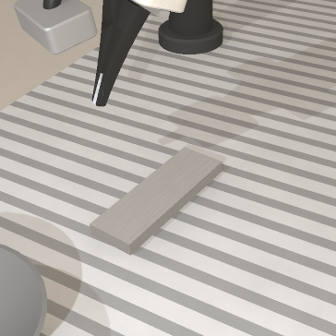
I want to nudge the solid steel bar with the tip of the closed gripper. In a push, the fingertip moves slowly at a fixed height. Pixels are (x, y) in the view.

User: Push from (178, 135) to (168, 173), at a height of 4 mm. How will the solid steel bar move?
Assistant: It slides, and turns clockwise by about 10° (seen from above).
